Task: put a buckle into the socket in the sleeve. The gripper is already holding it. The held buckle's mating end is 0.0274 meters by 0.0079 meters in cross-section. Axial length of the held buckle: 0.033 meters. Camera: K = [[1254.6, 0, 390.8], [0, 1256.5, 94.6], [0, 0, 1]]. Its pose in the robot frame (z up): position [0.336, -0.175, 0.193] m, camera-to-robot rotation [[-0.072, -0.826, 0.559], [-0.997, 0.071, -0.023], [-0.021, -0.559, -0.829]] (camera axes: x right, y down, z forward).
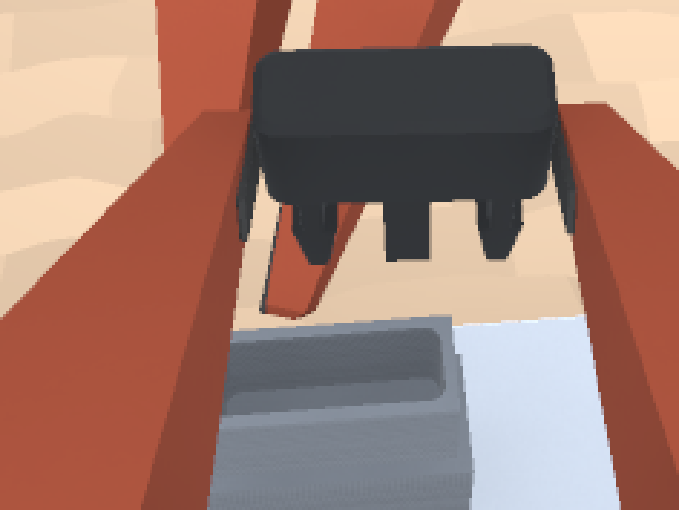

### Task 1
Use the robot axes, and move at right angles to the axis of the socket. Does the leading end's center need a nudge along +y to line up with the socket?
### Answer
Yes

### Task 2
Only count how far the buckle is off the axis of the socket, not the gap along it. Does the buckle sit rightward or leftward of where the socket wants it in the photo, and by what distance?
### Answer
Rightward, 11.4 mm

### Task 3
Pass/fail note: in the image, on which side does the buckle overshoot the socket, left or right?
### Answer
Right

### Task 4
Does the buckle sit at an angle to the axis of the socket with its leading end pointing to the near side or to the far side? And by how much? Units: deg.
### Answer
0.0°

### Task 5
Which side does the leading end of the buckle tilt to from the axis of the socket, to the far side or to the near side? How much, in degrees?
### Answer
0.0°

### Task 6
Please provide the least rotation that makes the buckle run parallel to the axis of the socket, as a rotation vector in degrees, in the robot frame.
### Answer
[0, 0, 0]

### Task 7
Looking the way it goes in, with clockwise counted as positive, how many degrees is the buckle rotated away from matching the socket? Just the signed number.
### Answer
+3.5

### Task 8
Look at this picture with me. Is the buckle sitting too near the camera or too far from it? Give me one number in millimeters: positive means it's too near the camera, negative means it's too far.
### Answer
-13.6 mm

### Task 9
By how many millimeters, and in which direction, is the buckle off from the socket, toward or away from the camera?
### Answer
13.6 mm away from the camera

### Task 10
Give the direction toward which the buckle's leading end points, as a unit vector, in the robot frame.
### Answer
[0.00, 0.00, -1.00]
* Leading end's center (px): (407, 234)
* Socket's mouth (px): (326, 371)
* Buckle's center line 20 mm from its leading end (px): (405, 150)
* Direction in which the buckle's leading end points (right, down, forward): [0.02, 0.56, 0.83]
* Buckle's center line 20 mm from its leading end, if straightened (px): (405, 150)
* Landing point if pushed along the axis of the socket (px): (407, 263)
